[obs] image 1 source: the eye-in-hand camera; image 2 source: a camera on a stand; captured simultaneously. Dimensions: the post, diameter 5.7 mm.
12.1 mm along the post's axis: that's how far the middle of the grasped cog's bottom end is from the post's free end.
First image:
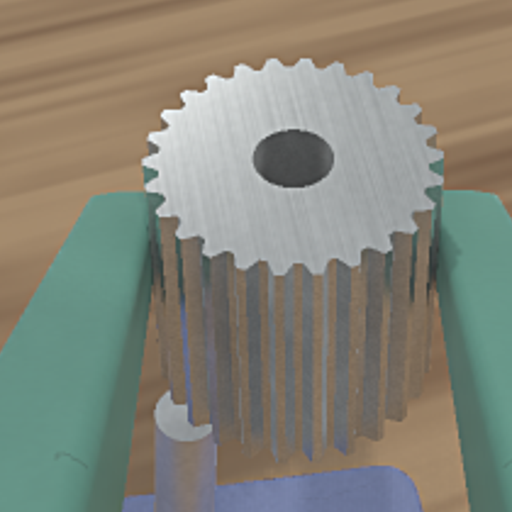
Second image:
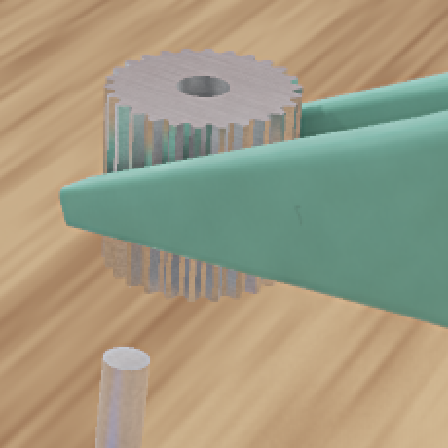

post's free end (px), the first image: x=186, y=413
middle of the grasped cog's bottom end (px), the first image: x=294, y=345
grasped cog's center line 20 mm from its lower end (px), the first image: x=293, y=177
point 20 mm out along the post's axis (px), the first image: x=191, y=267
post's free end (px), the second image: x=126, y=358
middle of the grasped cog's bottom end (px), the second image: x=197, y=255
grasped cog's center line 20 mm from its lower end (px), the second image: x=202, y=102
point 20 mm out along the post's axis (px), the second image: x=140, y=209
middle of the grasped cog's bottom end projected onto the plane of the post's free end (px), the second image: x=187, y=342
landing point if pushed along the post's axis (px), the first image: x=286, y=430

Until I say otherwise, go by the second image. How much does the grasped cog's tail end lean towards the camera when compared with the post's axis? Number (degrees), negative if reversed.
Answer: +2

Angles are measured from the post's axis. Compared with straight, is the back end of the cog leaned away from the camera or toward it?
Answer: Toward the camera

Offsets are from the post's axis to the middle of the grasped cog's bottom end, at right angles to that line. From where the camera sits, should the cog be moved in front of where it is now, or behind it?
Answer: in front

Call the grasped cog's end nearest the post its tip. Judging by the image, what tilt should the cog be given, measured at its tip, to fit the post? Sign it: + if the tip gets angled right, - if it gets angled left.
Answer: -3°

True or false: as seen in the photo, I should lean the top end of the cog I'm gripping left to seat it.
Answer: False

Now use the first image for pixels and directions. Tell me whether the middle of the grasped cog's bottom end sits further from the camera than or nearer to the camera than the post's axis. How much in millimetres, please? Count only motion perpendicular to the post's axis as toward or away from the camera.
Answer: nearer, 1.1 mm

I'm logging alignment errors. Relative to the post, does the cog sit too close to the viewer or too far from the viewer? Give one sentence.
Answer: It sits too close to the viewer.

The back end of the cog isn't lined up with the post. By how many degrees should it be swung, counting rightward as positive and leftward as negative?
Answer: +4°

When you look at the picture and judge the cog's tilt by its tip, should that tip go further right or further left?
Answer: The tip should go further left.
